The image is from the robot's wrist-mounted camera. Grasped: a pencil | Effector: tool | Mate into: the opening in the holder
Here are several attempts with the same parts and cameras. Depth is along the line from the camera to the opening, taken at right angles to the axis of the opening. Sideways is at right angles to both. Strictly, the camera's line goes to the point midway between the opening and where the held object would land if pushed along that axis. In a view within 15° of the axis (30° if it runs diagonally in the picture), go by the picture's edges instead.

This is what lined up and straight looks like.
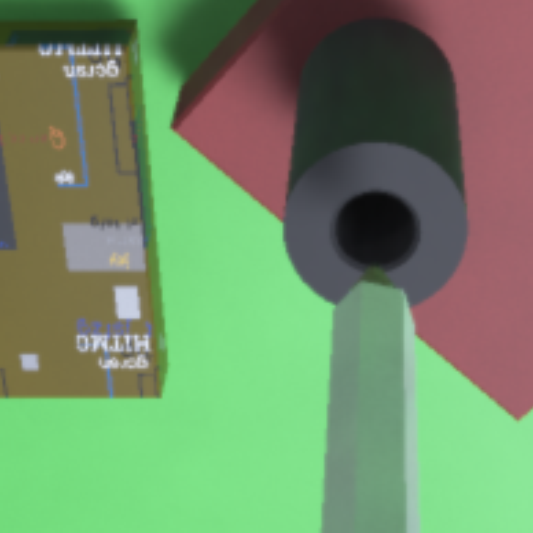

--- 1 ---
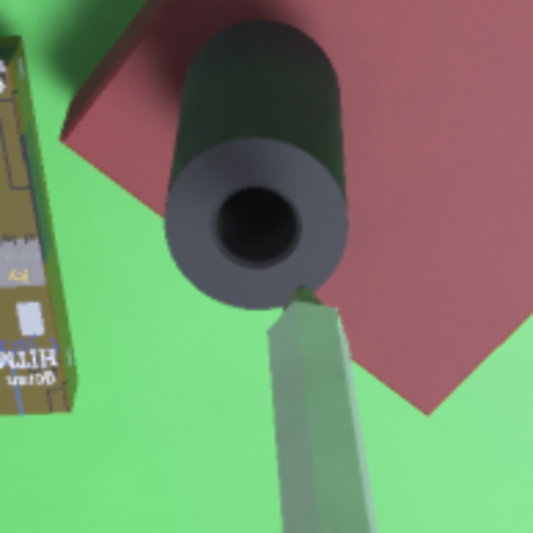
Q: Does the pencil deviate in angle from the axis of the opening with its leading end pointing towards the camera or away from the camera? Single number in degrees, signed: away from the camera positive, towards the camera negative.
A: 1.2
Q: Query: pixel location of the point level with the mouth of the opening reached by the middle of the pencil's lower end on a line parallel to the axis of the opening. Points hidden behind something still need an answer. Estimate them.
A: [301, 250]

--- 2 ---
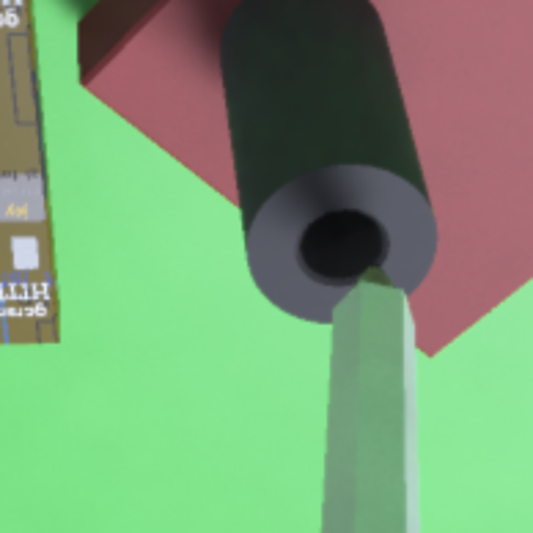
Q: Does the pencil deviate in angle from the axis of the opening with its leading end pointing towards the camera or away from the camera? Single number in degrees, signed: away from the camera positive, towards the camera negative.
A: 11.8
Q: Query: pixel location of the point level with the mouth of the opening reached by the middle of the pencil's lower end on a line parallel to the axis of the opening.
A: [373, 259]

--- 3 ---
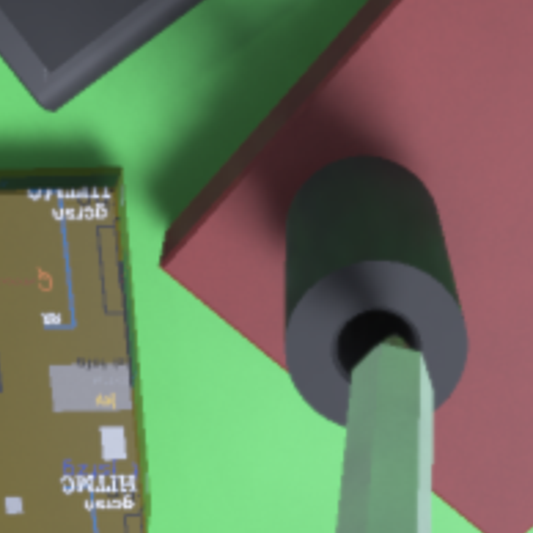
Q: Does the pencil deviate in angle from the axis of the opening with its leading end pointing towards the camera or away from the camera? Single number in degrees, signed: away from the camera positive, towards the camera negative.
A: 0.6
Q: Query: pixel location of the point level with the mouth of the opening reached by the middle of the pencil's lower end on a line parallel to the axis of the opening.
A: [393, 329]

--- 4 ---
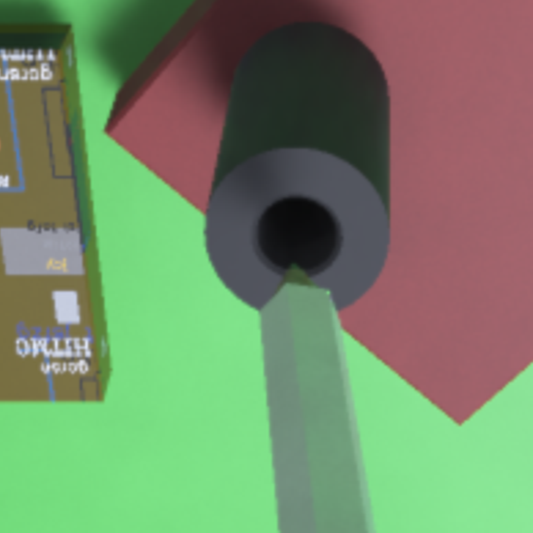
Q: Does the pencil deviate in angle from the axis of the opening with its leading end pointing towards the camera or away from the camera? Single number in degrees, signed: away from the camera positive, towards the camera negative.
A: 0.8
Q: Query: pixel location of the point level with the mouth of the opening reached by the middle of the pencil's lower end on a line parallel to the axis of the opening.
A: [296, 236]

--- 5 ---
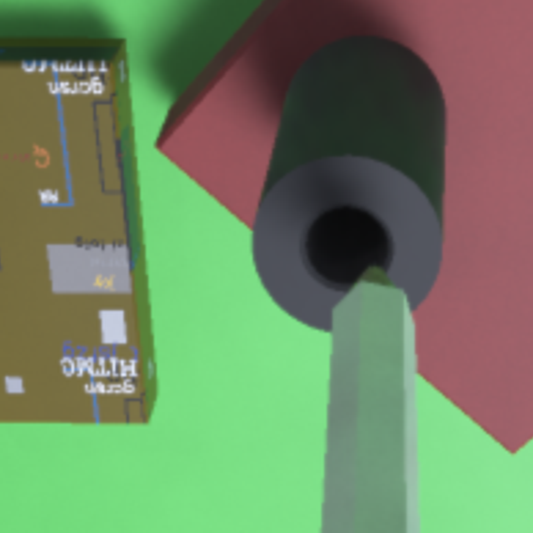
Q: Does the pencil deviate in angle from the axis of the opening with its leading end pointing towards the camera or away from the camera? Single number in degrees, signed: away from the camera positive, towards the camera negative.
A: -1.5
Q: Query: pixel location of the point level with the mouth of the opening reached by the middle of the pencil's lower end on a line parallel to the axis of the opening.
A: [375, 261]

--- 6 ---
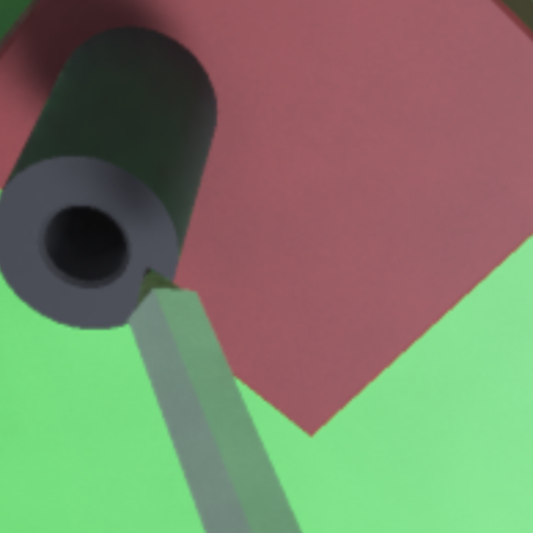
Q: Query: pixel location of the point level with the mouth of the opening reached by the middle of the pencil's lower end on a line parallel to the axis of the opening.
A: [156, 245]

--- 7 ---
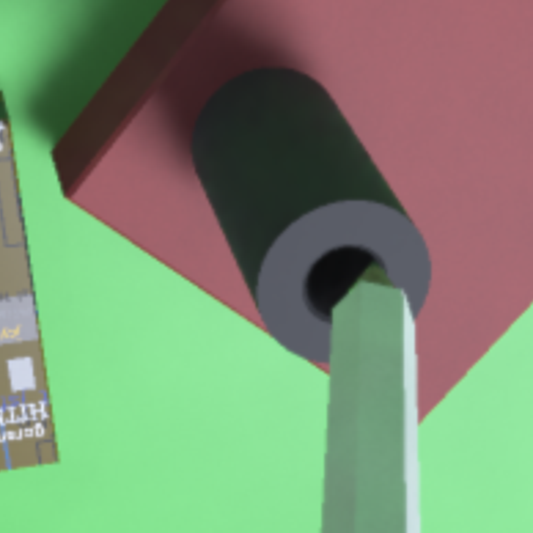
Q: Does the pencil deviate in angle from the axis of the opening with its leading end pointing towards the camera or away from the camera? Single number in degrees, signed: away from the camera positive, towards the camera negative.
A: 8.5
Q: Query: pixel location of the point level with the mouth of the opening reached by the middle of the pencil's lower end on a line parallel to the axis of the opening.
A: [351, 226]
